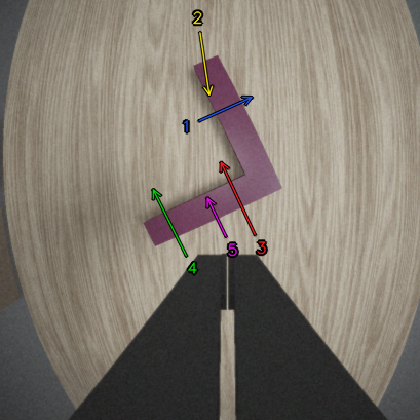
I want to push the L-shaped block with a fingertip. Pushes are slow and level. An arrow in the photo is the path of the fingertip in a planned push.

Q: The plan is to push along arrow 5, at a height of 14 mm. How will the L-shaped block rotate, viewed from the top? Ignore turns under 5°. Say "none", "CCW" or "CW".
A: CW
